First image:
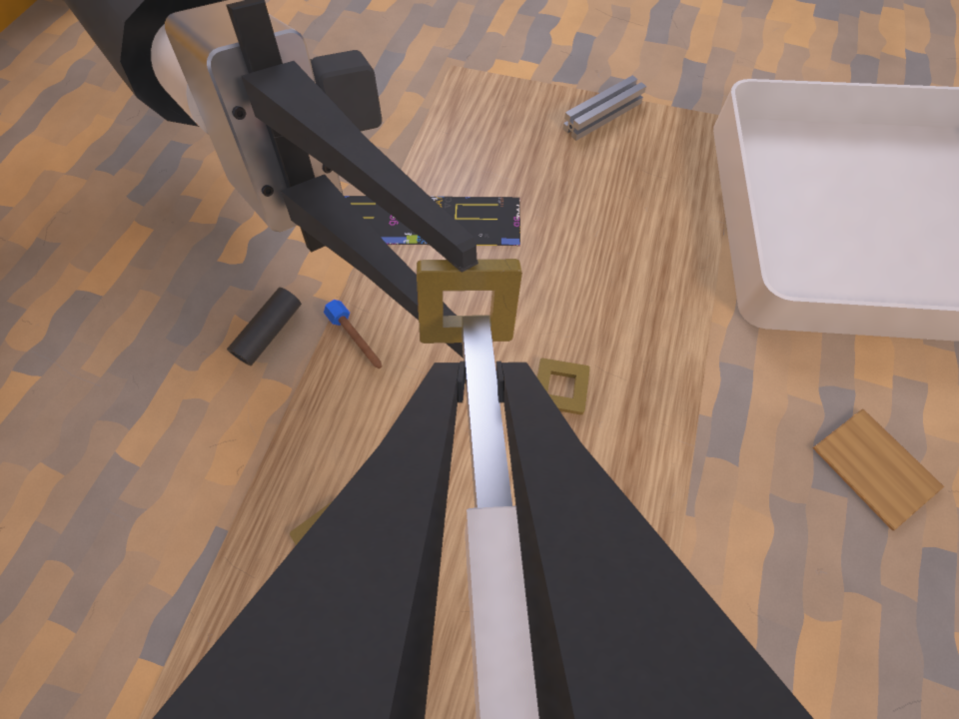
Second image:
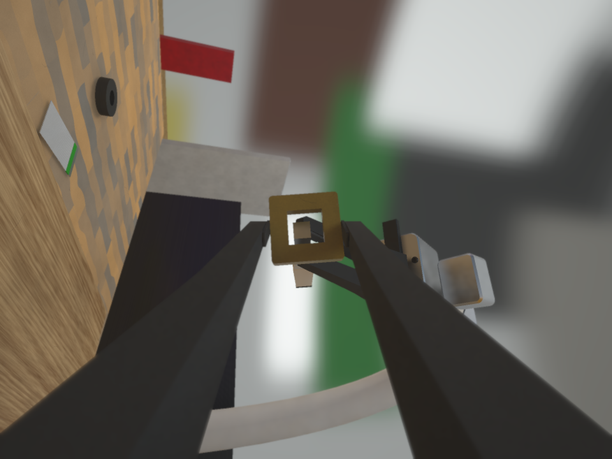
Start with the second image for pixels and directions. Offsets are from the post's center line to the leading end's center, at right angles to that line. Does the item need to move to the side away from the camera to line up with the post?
Yes

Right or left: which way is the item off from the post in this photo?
It's off to the right.

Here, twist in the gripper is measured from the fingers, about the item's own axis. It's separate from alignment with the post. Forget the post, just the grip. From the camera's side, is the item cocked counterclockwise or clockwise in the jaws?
counterclockwise

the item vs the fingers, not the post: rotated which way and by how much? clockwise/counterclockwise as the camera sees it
counterclockwise, 4°

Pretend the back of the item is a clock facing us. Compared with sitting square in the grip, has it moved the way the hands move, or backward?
It has moved backward, 4°.
